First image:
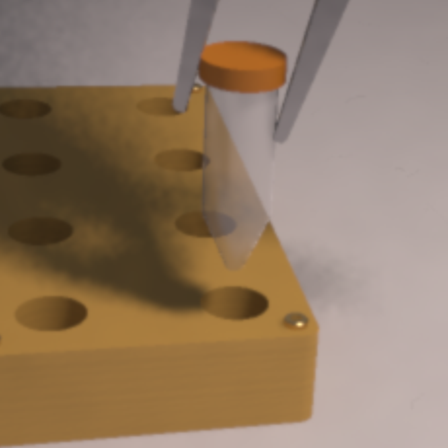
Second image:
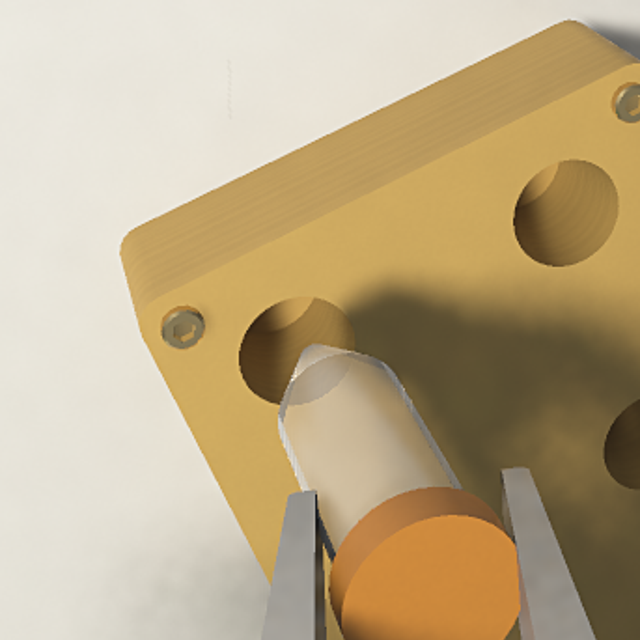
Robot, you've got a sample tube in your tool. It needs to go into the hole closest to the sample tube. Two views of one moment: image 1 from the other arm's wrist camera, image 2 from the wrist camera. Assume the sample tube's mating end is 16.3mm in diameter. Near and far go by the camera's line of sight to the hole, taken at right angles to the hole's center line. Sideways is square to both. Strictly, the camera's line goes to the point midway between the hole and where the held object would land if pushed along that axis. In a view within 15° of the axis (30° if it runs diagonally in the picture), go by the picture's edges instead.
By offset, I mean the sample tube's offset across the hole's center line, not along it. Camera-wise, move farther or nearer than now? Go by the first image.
Farther
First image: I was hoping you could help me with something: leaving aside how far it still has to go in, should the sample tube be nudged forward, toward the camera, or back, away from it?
back
